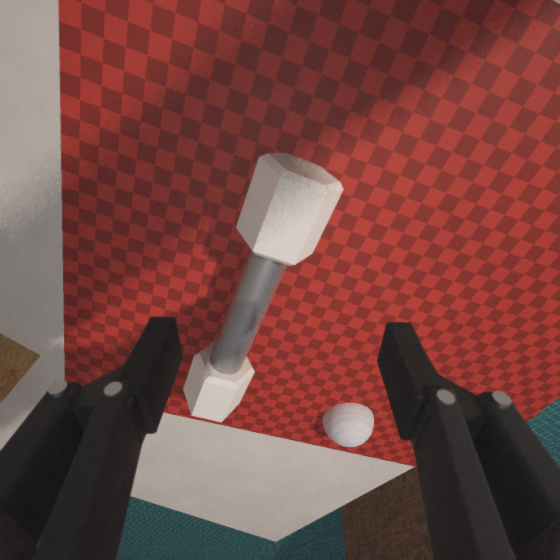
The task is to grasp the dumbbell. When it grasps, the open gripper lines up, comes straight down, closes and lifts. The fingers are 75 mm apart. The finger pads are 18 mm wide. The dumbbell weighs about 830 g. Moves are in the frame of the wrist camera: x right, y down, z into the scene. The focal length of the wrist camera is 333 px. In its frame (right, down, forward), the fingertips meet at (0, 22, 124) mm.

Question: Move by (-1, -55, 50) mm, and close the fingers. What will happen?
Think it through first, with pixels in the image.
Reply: Open fingertips: (205, 216) and (349, 219)
Their height above the table: 25 mm
Way in: clear.
The fingers overlap it by 15 mm from their tips.
They meet a corner or a slope.
That's too steep for friction to hold.
Answer: It slips out of the fingers as they lift.

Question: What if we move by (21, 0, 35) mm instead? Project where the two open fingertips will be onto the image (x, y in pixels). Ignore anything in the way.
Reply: (245, 324) and (401, 328)

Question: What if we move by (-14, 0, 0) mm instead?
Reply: (143, 337) and (344, 342)

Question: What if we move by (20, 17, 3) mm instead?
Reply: (235, 379) and (431, 384)

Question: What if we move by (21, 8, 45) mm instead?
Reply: (246, 337) and (394, 340)
